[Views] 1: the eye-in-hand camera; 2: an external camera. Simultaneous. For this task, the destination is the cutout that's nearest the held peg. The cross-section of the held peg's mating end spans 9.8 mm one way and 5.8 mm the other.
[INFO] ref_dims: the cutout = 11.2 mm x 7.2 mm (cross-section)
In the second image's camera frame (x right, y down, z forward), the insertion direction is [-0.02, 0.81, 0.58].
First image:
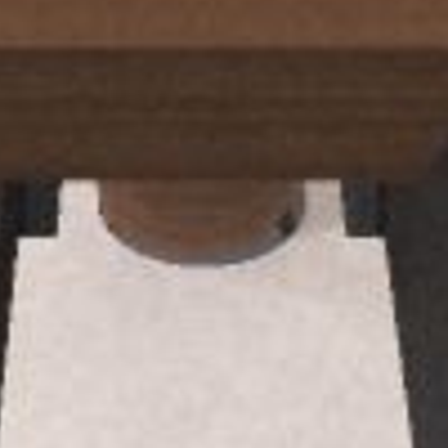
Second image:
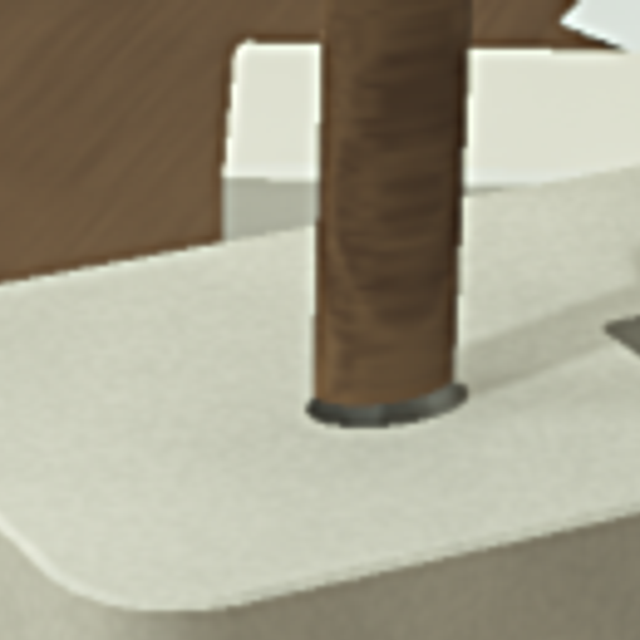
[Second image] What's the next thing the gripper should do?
It's lined up and straight, so push it straight in.
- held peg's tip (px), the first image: [193, 200]
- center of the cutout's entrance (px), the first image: [202, 199]
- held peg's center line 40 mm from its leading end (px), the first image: [200, 39]
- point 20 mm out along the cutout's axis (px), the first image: [206, 134]
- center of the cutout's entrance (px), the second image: [387, 401]
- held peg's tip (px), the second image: [383, 383]
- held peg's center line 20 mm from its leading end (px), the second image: [395, 71]
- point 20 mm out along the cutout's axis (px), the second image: [399, 92]
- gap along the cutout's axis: 1 mm
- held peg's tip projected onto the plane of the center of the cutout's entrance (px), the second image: [383, 404]
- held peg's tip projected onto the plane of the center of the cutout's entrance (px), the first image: [193, 204]
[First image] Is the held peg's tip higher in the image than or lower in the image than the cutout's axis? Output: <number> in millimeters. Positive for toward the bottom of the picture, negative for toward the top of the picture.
0
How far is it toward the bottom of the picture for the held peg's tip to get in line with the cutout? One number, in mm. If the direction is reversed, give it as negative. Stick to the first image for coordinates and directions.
0
